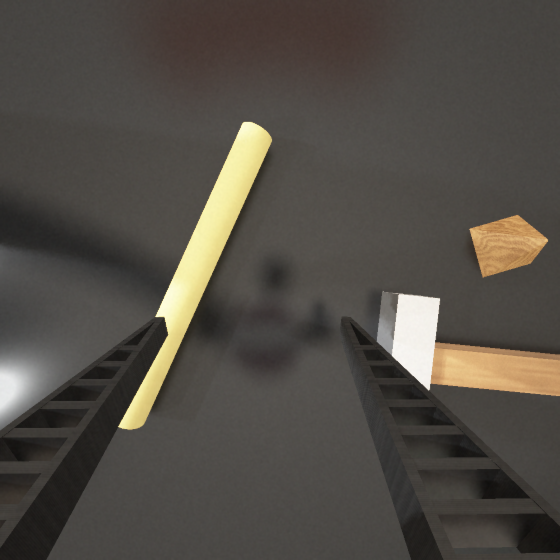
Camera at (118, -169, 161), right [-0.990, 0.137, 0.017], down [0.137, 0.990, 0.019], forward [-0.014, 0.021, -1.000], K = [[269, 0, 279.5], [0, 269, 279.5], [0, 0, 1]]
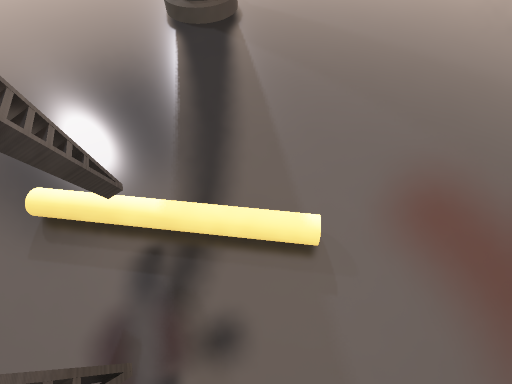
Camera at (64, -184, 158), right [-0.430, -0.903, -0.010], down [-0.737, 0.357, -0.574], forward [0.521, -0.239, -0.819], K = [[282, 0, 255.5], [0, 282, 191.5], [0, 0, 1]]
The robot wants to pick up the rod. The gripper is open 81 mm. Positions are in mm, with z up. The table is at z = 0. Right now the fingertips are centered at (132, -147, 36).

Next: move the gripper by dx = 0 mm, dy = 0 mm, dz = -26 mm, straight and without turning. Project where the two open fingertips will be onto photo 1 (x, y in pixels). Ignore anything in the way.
(185, 316) and (329, 317)

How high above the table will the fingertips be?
10 mm

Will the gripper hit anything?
Yes.
